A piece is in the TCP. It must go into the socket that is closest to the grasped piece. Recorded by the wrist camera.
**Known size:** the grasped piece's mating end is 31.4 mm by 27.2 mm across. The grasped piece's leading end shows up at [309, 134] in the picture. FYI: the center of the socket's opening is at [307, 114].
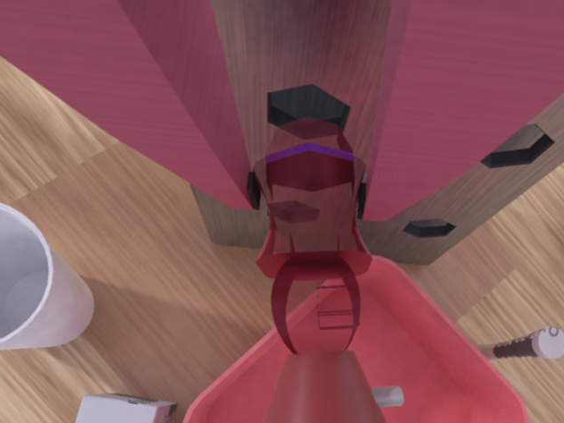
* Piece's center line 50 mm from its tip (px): [316, 283]
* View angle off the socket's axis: 55.6°
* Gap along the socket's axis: 17.8 mm
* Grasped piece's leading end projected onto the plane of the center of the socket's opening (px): [312, 86]
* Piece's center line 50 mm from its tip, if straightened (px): [300, 281]
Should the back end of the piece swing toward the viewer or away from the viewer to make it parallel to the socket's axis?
Toward
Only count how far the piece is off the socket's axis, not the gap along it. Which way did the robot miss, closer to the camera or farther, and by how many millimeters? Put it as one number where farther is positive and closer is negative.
-15.7 mm
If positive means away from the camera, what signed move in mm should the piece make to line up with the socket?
+15.7 mm
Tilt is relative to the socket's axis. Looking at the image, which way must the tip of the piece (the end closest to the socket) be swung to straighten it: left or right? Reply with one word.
right
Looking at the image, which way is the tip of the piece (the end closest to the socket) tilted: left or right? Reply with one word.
left
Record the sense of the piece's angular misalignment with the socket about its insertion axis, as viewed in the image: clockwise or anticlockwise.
anticlockwise
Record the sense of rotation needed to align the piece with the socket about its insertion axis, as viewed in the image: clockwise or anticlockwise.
clockwise
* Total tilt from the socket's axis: 7.0°
